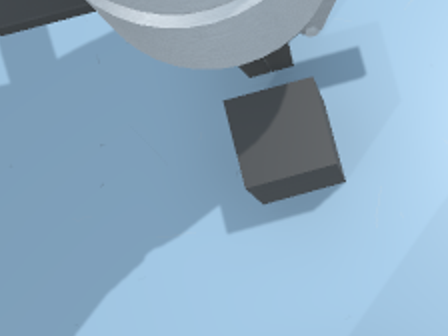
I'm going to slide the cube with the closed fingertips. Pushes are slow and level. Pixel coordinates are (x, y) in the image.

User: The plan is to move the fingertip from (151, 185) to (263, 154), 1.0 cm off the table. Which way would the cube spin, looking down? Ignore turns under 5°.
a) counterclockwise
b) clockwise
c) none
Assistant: c

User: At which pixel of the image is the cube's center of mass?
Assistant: (287, 143)
